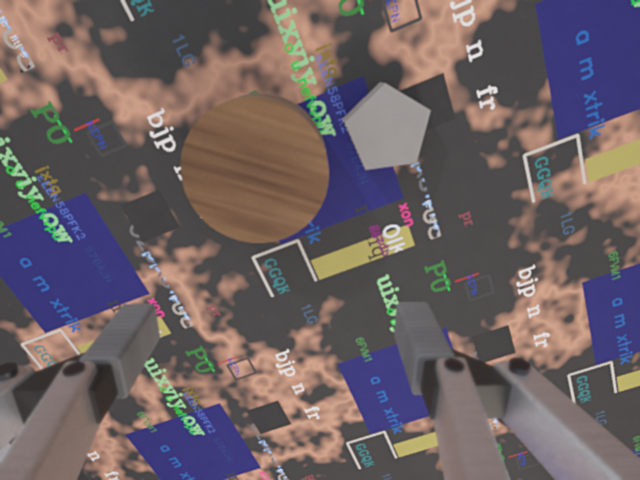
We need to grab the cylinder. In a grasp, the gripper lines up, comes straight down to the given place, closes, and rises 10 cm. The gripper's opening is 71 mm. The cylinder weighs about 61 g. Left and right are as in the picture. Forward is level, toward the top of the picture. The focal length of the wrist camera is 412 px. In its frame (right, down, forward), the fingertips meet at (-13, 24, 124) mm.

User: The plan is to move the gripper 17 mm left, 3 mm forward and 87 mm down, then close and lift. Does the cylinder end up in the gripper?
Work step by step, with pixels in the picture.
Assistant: Open fingertips: (182, 216) and (327, 216)
Their height above the table: 13 mm
Way in: clear.
The fingers overlap it by 20 mm from their tips.
They meet a corner or a slope.
That's too steep for friction to hold.
Answer: No

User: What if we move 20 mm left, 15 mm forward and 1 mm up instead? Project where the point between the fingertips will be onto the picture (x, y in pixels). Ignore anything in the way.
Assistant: (205, 279)

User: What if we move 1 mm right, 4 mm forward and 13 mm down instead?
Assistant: (283, 287)

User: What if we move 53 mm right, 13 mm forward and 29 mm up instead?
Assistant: (501, 341)

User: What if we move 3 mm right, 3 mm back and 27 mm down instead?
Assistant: (290, 286)

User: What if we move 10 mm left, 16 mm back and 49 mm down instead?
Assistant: (263, 288)

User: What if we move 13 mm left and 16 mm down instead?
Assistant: (243, 293)
